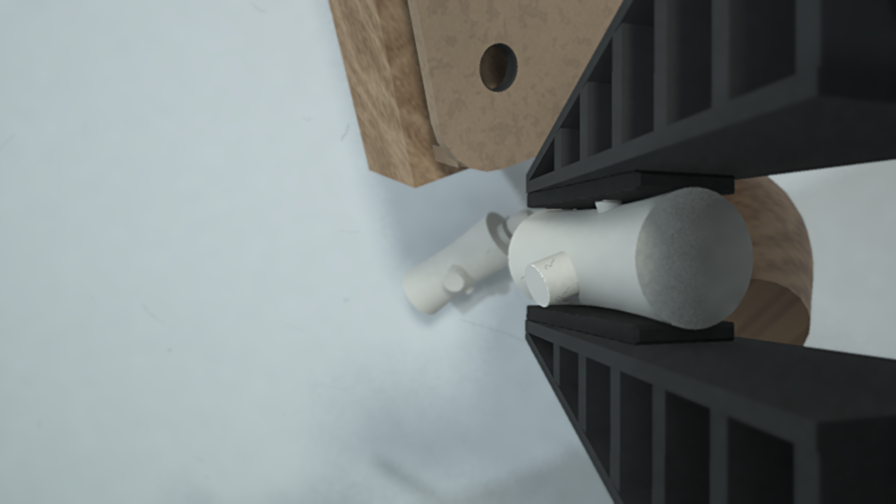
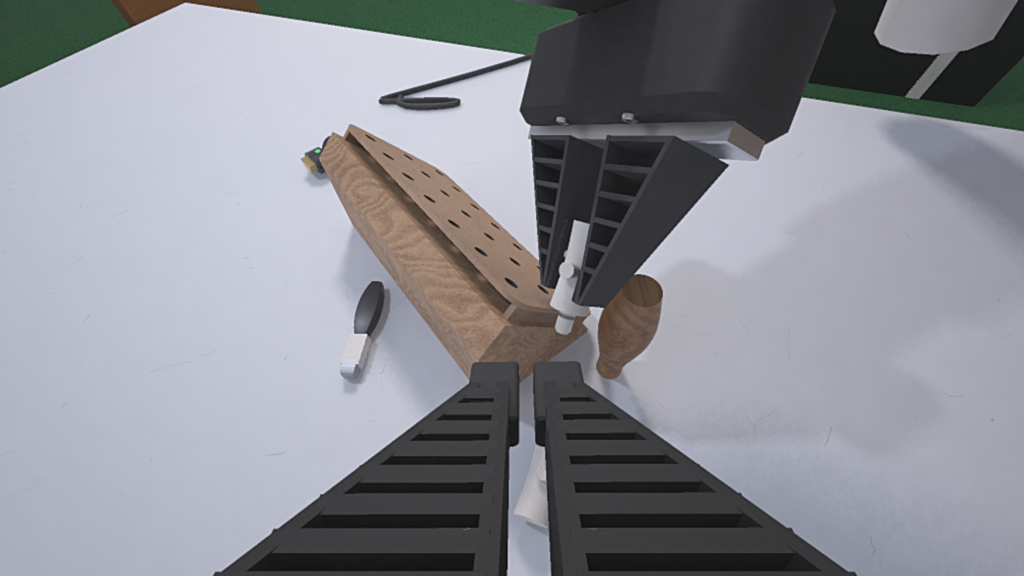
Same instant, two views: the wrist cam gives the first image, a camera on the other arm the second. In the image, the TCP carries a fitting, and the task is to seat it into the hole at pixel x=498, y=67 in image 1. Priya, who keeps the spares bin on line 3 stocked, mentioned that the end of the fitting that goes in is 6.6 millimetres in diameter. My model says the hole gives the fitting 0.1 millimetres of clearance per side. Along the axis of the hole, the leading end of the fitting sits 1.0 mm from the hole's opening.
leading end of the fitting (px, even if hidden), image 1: (526, 256)
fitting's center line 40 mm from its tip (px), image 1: (668, 258)
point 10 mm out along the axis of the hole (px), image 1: (538, 70)
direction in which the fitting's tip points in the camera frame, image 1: [-0.30, 0.00, 0.95]
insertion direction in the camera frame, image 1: [-0.52, -0.27, 0.81]
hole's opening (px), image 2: (511, 282)
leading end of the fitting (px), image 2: (561, 332)
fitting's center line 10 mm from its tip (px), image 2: (568, 309)
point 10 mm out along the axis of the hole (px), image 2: (524, 265)
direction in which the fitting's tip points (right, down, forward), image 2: [-0.25, 0.94, 0.21]
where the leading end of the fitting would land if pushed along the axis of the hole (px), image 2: (560, 333)
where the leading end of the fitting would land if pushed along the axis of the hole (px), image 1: (522, 255)
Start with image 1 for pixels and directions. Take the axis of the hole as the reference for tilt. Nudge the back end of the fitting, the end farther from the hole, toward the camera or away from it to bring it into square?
Away from it
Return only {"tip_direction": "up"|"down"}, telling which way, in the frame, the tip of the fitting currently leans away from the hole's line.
{"tip_direction": "down"}
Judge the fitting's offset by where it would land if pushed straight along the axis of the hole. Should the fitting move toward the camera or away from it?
toward
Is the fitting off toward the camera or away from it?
away
